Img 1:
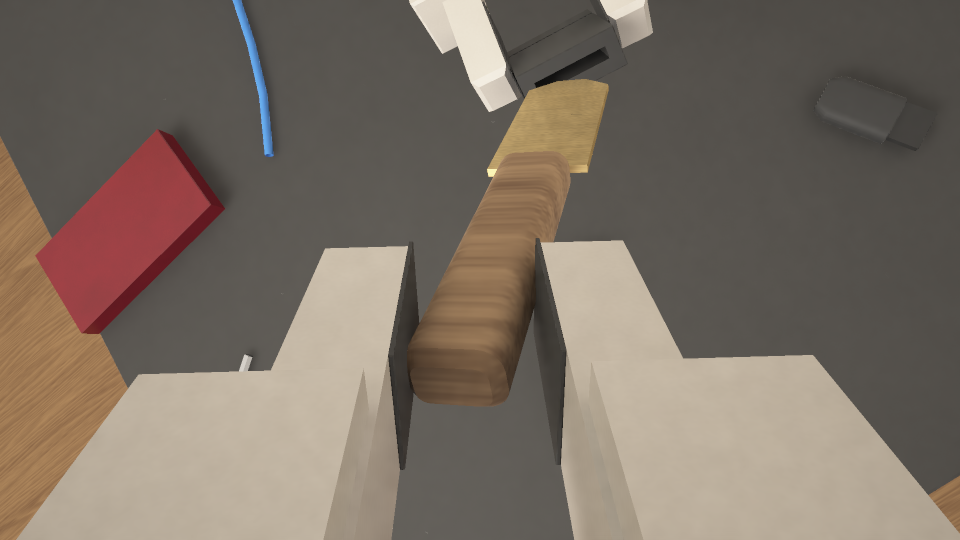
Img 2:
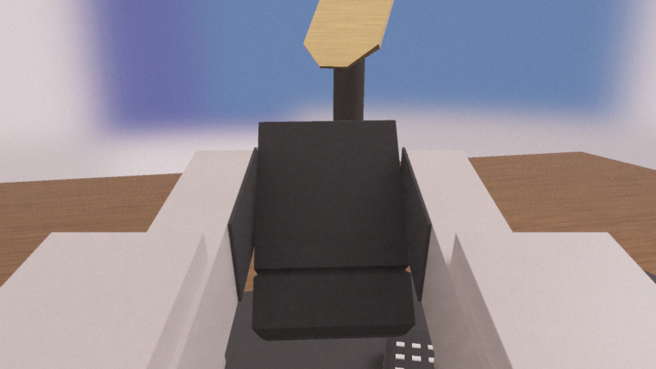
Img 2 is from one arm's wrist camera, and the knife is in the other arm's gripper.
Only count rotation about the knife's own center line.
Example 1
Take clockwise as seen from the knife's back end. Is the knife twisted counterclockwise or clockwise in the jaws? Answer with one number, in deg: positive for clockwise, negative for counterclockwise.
-9
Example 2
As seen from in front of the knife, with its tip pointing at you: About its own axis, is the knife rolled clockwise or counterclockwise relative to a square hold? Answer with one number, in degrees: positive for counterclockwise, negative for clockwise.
-9
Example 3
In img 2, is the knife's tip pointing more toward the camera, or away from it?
Toward
